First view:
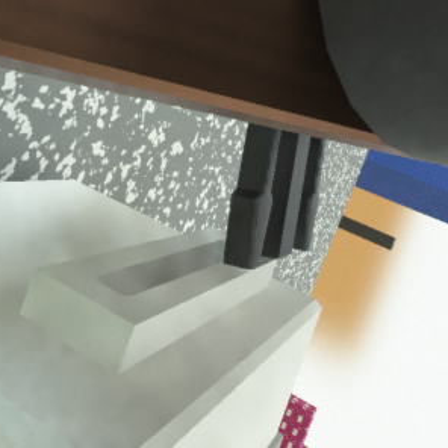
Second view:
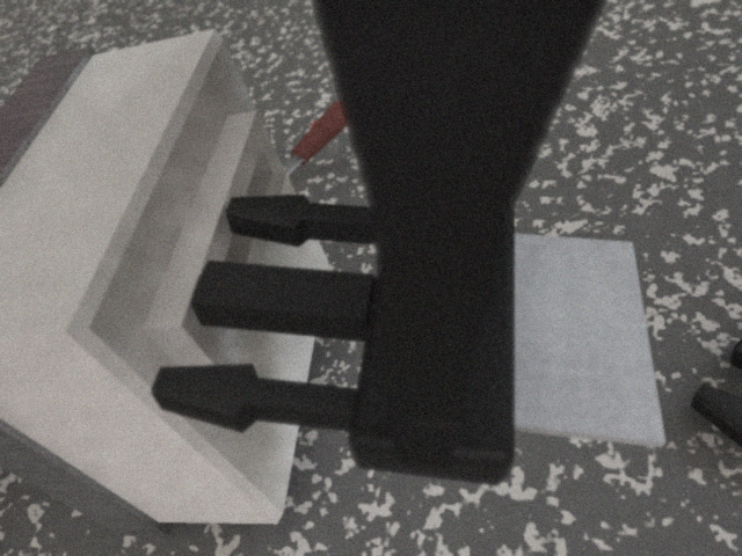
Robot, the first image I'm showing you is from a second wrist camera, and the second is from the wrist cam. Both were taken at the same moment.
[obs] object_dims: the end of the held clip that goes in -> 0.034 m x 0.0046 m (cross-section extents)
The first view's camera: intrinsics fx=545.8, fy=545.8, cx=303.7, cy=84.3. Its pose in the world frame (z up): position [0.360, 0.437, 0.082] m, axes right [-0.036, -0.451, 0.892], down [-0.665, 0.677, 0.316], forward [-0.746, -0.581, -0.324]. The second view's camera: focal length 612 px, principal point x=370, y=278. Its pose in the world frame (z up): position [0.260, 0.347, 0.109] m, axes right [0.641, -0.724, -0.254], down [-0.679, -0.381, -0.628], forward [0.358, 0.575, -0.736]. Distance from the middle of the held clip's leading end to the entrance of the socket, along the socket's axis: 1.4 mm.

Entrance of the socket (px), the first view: x=185, y=262
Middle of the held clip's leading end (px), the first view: x=272, y=255
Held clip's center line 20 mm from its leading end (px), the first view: x=291, y=138
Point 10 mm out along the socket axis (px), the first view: x=209, y=196
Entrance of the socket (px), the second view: x=244, y=234
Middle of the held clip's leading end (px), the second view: x=201, y=292
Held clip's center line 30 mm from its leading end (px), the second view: x=442, y=314
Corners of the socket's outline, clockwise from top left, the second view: x=261, y=147, x=273, y=171, x=223, y=339, x=206, y=317
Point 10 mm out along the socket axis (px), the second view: x=306, y=226
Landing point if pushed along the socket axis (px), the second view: x=191, y=293
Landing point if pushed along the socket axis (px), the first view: x=269, y=263
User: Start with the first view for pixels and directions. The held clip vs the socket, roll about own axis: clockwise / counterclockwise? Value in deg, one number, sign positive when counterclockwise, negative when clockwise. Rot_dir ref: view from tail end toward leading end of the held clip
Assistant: 0
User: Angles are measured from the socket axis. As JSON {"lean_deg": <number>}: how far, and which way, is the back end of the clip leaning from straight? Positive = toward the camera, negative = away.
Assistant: {"lean_deg": -7}
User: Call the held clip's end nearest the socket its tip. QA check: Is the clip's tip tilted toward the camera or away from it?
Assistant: The tip is tilted 7° toward the camera.
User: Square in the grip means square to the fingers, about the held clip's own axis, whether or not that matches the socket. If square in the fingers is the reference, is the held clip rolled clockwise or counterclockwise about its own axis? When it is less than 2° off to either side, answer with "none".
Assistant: Counterclockwise
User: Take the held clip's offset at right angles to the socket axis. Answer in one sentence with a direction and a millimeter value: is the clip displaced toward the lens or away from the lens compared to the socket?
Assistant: It is displaced 13.4 mm away from the lens.
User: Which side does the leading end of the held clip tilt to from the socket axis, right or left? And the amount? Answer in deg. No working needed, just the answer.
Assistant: Right, 11°
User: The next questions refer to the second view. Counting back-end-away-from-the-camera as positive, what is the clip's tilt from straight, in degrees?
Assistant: 7 degrees
